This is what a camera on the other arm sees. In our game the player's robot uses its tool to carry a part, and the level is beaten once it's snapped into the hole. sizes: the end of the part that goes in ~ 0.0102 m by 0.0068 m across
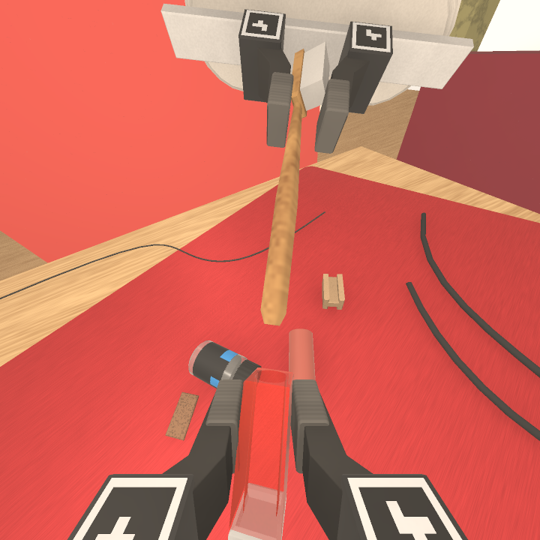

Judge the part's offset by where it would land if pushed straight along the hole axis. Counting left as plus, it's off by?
1.0 mm
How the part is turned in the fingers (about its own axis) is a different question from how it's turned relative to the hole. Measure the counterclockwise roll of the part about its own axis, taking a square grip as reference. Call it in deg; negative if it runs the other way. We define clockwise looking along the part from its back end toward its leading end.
-28
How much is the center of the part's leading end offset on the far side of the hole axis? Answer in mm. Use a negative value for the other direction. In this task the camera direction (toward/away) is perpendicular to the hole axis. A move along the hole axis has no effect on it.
-5.3
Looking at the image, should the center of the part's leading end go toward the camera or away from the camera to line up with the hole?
Away
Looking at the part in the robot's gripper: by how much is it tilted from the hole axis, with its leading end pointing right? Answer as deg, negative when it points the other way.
-2
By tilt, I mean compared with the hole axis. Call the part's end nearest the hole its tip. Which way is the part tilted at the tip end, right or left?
Left
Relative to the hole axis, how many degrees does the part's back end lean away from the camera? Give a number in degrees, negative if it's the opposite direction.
3
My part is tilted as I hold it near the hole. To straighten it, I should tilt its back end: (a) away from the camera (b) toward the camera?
b
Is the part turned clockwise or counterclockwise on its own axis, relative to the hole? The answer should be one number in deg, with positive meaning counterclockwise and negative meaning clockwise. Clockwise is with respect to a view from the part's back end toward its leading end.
-16
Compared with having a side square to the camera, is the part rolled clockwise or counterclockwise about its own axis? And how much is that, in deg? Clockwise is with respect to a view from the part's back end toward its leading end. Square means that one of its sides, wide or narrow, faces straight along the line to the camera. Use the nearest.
Clockwise, 26 degrees
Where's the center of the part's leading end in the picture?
(272, 324)
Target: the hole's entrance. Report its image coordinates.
(271, 375)
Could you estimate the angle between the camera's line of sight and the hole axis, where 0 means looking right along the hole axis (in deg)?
74 degrees
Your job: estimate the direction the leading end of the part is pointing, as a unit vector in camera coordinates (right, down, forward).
[-0.13, 0.96, -0.24]
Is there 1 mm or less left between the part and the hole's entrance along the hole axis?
No
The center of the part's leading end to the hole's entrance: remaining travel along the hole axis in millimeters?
16.5 mm
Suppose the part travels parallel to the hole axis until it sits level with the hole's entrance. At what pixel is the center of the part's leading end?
(267, 380)
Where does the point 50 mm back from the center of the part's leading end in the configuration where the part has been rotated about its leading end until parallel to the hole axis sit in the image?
(283, 183)
